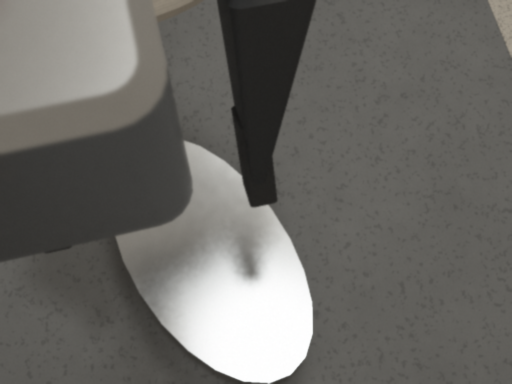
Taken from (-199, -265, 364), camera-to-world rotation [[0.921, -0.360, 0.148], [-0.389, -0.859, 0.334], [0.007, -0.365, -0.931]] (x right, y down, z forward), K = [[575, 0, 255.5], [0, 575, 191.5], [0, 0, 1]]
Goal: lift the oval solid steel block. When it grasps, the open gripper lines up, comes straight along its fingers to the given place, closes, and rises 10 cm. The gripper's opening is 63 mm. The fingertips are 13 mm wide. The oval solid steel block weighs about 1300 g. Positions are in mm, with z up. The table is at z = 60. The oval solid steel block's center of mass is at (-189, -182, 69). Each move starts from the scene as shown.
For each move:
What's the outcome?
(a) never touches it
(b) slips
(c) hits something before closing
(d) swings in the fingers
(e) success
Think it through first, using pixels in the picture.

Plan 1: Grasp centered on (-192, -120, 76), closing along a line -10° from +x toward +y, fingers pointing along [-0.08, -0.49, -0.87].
Open fingertips: (105, 164) and (217, 140)
Their height above the table: 16 mm
Way in: clear.
The fingers overlap it by 6 mm from their tips.
They meet a corner or a slope.
That's too steep for friction to hold.
Answer: b

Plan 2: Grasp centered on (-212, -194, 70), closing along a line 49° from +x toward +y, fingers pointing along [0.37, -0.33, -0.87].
Open fingertips: (153, 350) and (198, 235)
Their height above the table: 10 mm
Way in: a finger hits the oval solid steel block at (173, 220).
Answer: c
